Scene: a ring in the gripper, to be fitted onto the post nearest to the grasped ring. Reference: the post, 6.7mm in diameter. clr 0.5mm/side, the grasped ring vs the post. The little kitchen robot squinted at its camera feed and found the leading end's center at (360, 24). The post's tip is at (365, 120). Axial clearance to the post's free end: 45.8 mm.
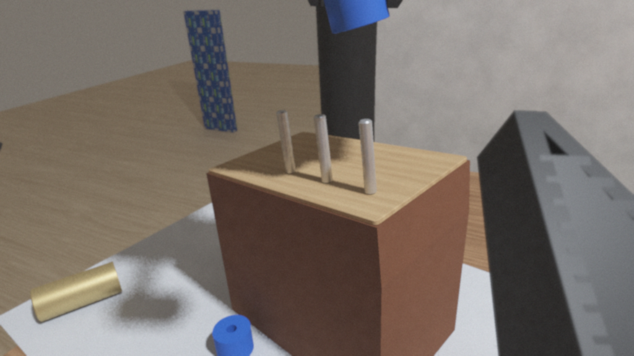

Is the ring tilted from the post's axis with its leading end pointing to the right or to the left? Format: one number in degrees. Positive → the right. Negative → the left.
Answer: 9
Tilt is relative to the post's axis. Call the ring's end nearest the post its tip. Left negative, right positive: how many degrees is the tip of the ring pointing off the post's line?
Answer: 9°
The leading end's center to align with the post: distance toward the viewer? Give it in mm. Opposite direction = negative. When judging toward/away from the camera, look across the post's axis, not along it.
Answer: 3
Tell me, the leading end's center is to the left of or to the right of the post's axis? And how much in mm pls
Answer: right, 2 mm
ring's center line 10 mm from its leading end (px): (355, 3)
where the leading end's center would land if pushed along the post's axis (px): (367, 118)
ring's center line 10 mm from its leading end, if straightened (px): (359, 2)
